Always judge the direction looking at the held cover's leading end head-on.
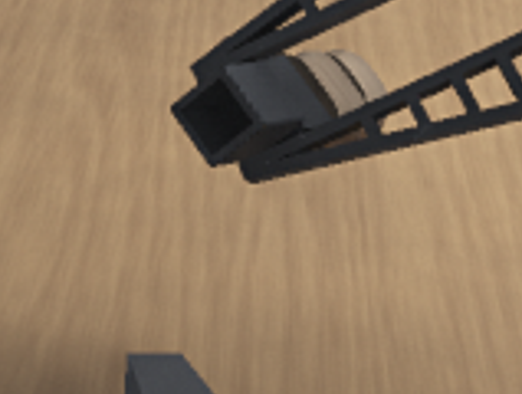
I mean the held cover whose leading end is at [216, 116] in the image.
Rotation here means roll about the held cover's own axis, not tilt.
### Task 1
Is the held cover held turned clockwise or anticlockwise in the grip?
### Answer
Anticlockwise
